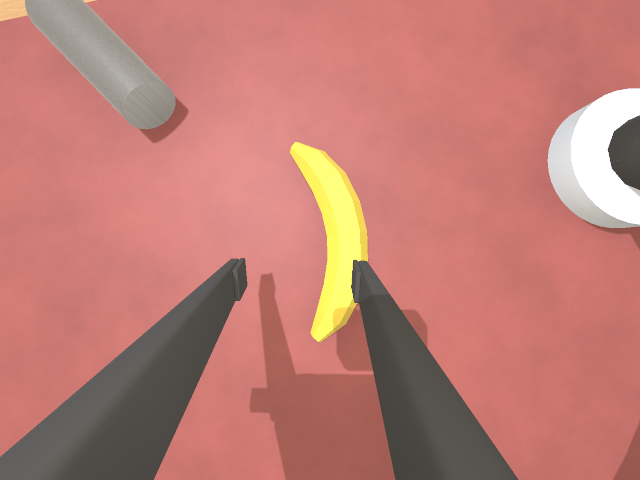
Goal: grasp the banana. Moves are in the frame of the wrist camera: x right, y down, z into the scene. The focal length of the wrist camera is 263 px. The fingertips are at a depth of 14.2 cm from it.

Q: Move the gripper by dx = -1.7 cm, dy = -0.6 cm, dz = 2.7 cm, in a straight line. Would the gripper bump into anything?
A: Yes.

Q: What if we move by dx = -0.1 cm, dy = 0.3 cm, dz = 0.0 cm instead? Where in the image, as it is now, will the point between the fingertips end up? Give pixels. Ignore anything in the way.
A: (297, 278)

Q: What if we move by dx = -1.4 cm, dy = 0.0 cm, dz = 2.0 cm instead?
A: (279, 268)

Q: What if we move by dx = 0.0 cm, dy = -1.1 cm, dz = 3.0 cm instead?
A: (302, 250)

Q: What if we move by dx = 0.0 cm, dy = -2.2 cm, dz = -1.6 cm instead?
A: (297, 232)

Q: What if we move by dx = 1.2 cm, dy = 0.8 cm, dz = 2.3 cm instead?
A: (321, 281)
